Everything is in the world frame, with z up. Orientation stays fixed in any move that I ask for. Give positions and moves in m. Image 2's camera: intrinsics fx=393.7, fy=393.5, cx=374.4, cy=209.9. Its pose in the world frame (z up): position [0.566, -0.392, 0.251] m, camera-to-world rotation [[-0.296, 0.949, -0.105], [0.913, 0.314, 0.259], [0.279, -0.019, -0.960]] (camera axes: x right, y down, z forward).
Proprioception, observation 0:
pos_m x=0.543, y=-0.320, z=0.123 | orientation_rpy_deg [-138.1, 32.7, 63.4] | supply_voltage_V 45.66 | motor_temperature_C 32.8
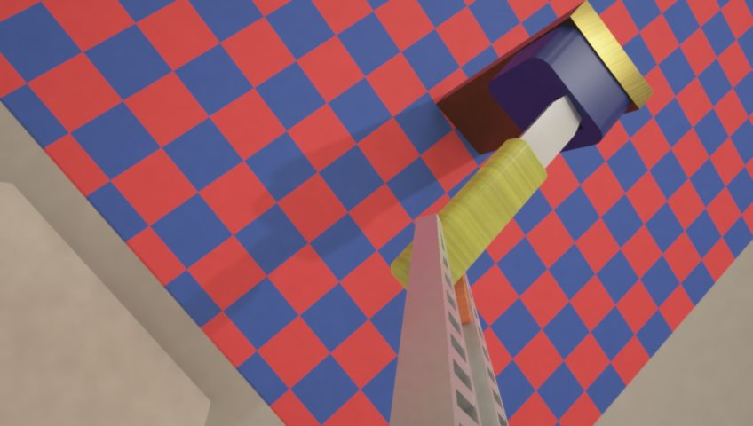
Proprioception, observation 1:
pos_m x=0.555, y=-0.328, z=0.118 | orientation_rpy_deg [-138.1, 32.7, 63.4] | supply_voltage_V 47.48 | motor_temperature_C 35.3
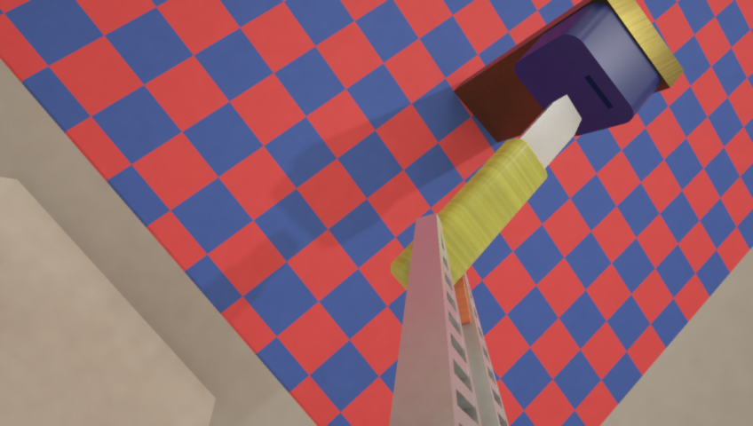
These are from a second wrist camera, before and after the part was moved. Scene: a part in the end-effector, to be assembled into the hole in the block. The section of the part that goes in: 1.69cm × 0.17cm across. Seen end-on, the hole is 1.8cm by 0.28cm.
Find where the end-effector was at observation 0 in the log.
x=0.543, y=-0.320, z=0.123

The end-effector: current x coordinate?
0.555

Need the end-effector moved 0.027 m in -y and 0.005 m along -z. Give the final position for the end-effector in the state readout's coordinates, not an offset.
x=0.555, y=-0.355, z=0.113
